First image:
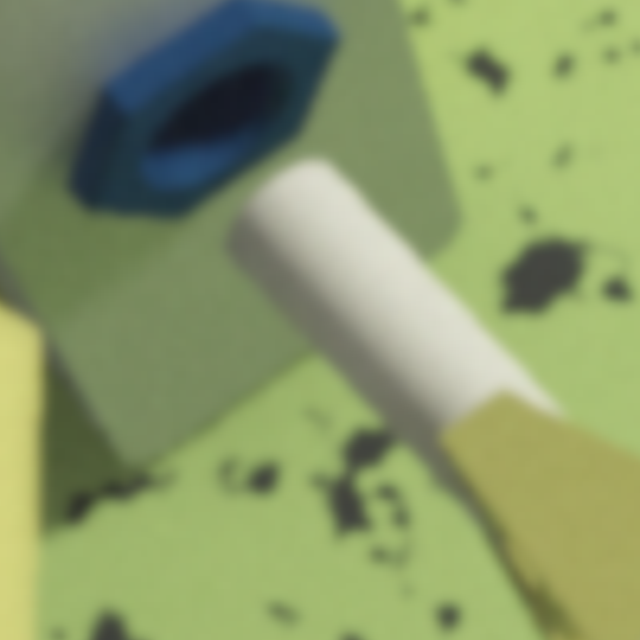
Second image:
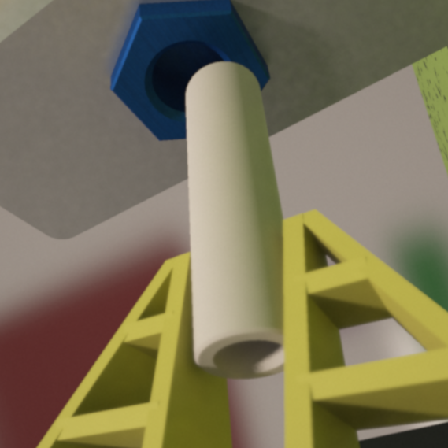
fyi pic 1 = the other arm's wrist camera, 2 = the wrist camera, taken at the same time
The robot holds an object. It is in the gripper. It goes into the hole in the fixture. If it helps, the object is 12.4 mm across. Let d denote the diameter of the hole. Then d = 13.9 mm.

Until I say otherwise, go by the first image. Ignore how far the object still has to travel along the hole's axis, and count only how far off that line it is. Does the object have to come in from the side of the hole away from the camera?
Yes
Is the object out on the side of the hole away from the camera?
Yes
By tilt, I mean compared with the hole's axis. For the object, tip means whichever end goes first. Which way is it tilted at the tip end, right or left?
left
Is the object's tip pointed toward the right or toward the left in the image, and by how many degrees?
Toward the left, 4°
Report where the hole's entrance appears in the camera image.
[218, 125]
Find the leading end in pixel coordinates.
[278, 211]
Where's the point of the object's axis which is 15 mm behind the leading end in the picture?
[380, 320]
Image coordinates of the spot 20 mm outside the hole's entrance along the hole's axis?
[344, 280]
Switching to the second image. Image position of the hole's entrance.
[191, 85]
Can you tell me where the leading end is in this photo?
[223, 97]
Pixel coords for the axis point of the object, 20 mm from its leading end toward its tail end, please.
[232, 182]
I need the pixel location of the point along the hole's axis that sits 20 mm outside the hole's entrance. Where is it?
[199, 165]
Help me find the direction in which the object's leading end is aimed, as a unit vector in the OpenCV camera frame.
[-0.06, -0.83, 0.55]
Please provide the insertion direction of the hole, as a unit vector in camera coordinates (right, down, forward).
[-0.10, -0.86, 0.50]
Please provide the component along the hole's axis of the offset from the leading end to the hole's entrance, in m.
0.0079
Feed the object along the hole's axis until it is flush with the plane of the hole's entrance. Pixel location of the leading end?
[218, 68]
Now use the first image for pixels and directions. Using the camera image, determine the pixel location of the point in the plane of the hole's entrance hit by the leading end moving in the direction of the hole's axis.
[229, 151]
